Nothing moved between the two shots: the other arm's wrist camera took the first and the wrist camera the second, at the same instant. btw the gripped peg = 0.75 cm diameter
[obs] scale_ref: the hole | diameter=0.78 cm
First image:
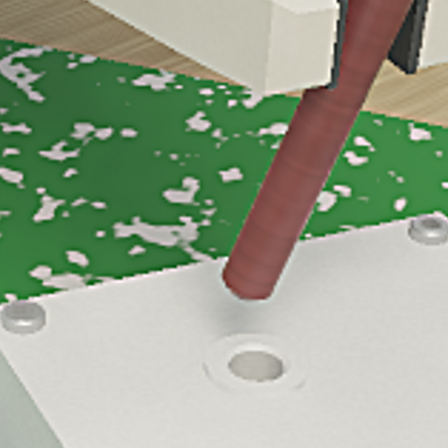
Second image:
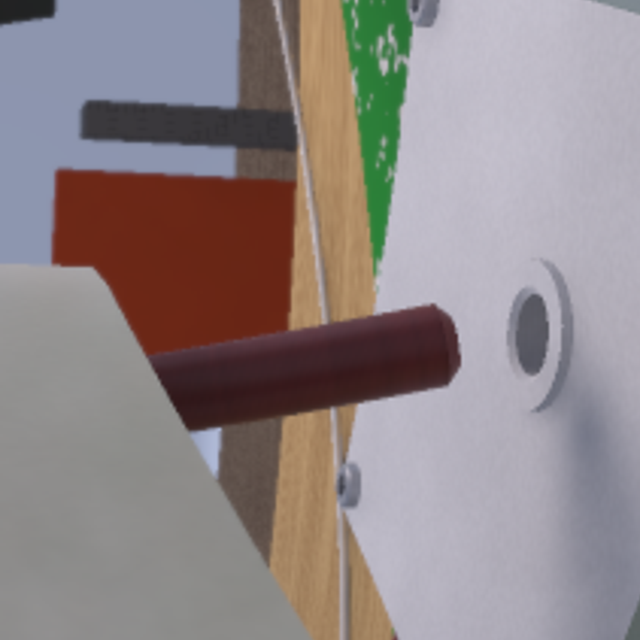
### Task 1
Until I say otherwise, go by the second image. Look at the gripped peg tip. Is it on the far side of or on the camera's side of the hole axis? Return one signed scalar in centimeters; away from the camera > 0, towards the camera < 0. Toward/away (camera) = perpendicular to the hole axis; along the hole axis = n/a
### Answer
-0.42

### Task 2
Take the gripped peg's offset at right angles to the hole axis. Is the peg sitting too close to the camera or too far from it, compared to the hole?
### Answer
Too close

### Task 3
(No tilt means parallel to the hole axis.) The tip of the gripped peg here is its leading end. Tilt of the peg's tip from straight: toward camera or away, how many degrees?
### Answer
Toward, 13°

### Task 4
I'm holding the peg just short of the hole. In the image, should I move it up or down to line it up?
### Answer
up

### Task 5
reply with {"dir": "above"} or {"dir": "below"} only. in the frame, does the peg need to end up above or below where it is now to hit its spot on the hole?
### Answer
{"dir": "above"}
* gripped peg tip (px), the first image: (243, 290)
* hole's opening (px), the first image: (256, 362)
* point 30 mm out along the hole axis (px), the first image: (276, 170)
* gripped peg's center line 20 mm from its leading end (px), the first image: (301, 167)
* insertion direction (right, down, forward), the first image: [-0.01, 0.78, 0.62]
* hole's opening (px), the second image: (527, 334)
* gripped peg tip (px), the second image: (453, 342)
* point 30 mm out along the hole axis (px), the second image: (223, 324)
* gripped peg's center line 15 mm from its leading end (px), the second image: (291, 372)
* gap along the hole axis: 0.95 cm
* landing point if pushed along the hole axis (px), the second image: (546, 344)
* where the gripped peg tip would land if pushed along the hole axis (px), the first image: (237, 347)
